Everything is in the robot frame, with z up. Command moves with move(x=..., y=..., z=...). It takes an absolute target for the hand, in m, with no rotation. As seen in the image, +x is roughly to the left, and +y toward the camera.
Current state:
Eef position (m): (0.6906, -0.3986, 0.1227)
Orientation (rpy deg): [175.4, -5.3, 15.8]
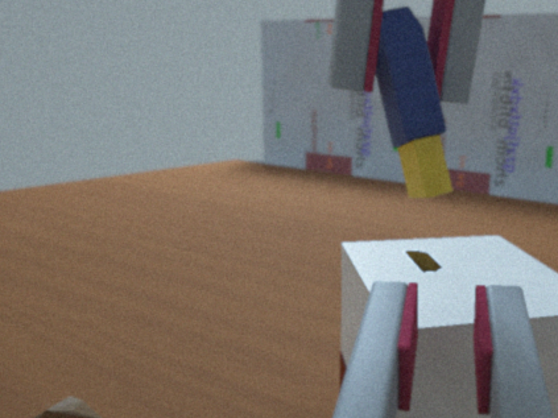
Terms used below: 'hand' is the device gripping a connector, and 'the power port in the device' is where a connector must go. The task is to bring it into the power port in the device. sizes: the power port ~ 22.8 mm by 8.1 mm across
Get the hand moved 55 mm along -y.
move(x=0.6906, y=-0.4536, z=0.1227)
